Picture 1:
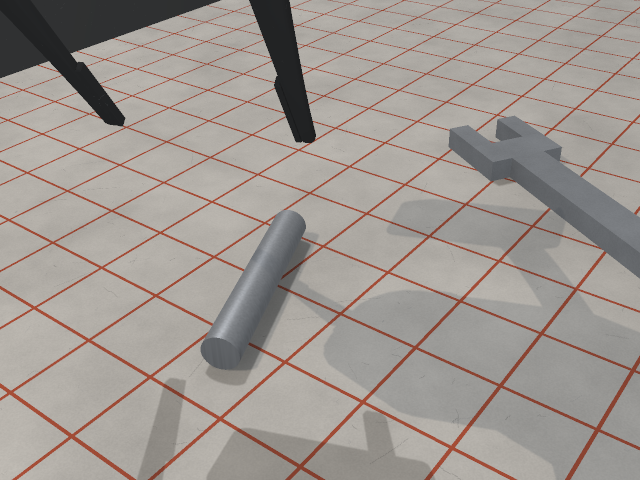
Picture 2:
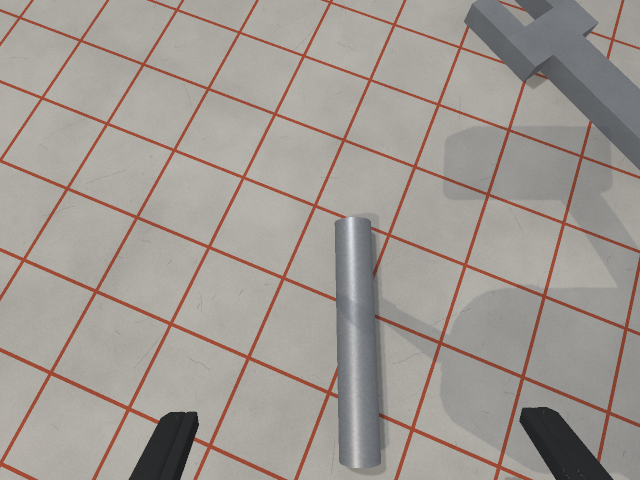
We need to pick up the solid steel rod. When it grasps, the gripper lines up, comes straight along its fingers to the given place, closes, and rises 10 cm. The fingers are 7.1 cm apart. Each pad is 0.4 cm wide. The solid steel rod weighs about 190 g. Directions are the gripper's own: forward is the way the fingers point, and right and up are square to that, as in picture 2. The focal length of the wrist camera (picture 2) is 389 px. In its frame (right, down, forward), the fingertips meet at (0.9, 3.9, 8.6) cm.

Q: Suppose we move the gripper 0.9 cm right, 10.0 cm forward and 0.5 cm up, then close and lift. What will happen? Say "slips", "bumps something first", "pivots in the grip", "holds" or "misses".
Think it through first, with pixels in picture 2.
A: Open fingertips: (277, 236) and (433, 235)
Their height above the table: 1.5 cm
Way in: clear.
The fingers overlap it by 0.5 cm from their tips.
They meet a corner or a slope.
That's too steep for friction to hold.
Answer: slips

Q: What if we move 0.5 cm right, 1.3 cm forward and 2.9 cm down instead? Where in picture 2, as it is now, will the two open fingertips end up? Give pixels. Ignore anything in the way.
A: (240, 461) and (493, 457)

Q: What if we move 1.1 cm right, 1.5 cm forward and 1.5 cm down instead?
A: (259, 417) and (521, 414)

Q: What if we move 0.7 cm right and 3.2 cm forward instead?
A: (251, 332) and (488, 330)
